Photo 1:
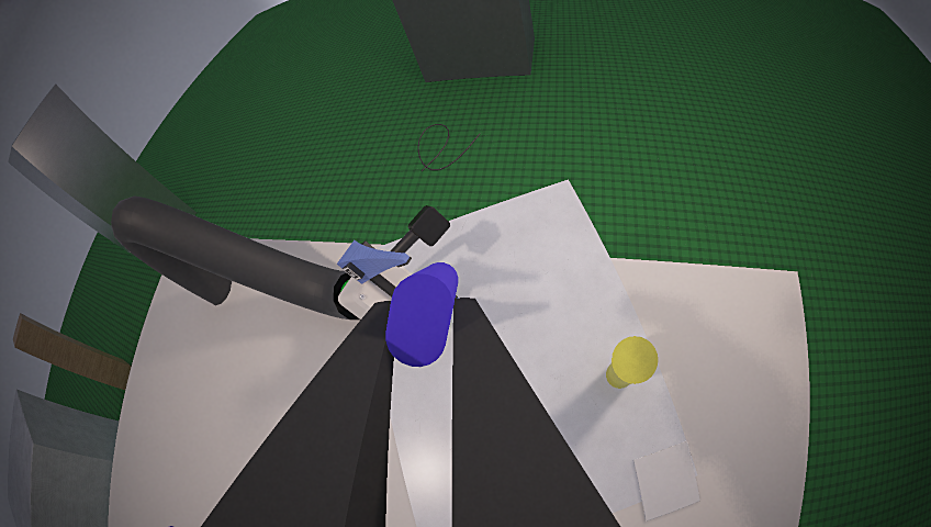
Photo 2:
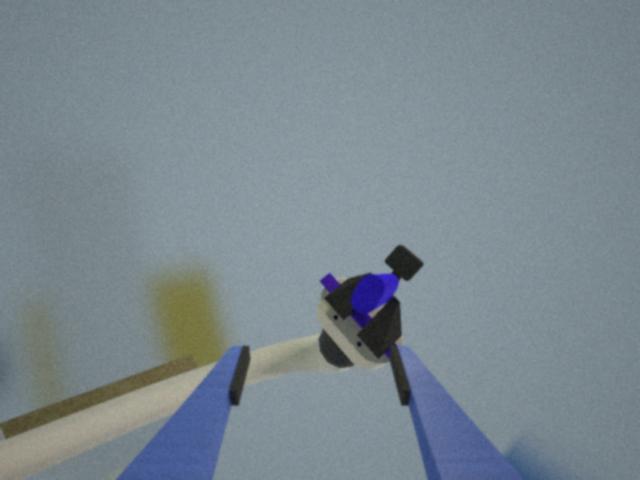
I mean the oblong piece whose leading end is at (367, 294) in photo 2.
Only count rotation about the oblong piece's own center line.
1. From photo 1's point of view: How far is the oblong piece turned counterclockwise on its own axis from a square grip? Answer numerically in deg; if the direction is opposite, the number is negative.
-14.1
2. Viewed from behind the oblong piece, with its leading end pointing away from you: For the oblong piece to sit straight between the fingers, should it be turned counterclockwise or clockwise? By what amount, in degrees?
14.1° counterclockwise
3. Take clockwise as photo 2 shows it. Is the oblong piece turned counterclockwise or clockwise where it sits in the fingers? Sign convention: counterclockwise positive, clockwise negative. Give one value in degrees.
14.1
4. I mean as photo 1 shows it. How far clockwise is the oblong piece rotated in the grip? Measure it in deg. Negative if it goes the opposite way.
14.1
